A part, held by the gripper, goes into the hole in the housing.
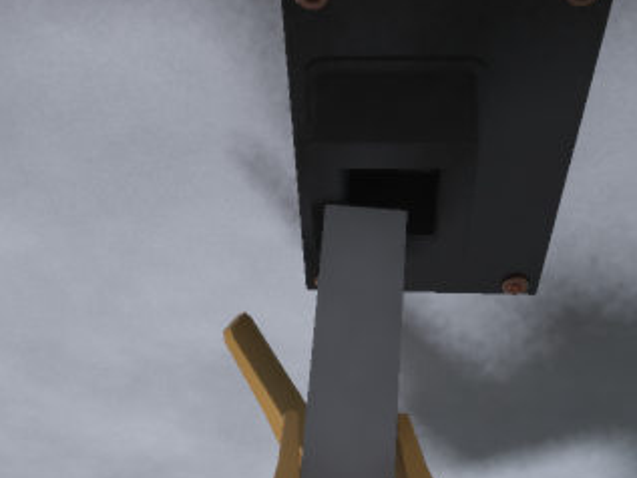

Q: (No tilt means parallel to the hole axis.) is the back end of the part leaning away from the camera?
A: yes

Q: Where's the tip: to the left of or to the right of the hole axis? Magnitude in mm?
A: Left, 5 mm

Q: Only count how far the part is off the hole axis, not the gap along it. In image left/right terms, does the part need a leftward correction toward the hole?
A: No

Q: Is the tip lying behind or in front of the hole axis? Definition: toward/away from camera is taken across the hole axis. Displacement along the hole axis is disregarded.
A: Behind

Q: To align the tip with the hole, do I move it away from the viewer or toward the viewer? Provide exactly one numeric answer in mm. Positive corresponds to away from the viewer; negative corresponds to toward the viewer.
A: -6
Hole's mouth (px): (390, 206)
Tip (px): (362, 230)
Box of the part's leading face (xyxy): [325, 204, 402, 255]
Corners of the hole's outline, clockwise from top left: (343, 171), (440, 172), (434, 238), (345, 237)
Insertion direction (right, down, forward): [0.09, -0.89, 0.45]
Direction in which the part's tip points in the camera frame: [0.09, -0.90, 0.42]
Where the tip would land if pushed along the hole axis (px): (362, 229)
